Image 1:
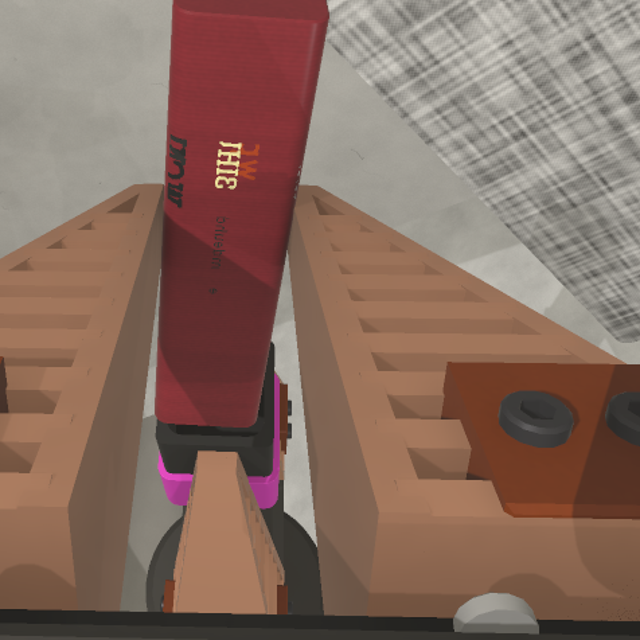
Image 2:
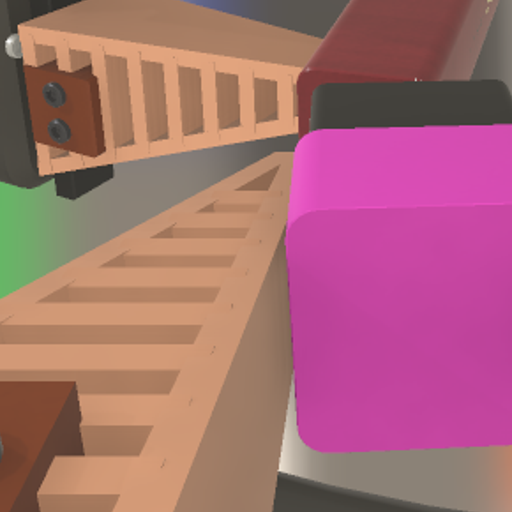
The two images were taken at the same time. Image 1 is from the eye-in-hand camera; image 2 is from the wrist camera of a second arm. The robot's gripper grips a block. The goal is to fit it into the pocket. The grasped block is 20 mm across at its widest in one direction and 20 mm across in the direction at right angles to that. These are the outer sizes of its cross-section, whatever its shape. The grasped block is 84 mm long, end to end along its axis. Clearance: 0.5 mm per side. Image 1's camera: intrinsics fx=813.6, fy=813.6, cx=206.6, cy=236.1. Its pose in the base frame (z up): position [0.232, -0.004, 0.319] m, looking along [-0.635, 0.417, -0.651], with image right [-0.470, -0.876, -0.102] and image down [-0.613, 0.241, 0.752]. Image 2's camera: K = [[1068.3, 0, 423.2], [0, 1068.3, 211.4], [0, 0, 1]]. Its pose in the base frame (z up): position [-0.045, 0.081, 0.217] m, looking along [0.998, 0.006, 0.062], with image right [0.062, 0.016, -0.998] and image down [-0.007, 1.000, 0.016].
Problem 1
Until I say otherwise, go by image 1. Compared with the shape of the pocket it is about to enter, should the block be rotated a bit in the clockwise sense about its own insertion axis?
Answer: Yes

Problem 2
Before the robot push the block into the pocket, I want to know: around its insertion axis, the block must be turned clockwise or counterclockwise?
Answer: Clockwise

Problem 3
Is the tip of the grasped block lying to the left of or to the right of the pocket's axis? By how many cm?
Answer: Left, 0.20 cm

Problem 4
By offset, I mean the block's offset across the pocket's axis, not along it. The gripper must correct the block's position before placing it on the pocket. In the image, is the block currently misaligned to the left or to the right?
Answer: To the left

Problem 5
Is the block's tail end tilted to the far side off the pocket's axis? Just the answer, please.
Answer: Yes

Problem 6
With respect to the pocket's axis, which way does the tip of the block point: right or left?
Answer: Left

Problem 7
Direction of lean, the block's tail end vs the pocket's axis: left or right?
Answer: Right

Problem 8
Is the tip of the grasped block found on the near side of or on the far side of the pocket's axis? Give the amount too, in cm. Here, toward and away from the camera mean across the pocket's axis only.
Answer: Near side, 0.58 cm

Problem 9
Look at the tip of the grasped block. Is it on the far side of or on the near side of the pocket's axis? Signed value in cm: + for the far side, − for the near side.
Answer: -0.58
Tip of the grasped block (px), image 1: [206, 385]
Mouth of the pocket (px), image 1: [216, 389]
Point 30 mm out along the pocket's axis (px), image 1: [209, 325]
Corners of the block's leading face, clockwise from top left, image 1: [159, 344], [254, 350], [257, 429], [153, 423]
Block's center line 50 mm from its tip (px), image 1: [228, 187]
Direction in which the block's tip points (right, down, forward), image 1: [-0.07, 0.75, 0.65]
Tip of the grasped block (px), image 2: [363, 136]
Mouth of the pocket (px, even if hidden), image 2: [411, 172]
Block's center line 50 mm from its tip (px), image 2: [428, 10]
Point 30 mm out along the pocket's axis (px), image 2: [400, 96]
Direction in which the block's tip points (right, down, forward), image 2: [-0.19, 0.52, -0.83]
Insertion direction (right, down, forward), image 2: [0.07, 0.44, -0.90]
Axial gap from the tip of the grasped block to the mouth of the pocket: 1.61 cm
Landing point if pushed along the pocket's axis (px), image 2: [366, 181]
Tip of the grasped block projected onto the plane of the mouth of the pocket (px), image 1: [210, 415]

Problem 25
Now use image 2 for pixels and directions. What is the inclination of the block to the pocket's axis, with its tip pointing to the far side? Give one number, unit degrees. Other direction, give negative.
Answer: 5

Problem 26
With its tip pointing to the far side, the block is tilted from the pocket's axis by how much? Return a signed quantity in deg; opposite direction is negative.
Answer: 5
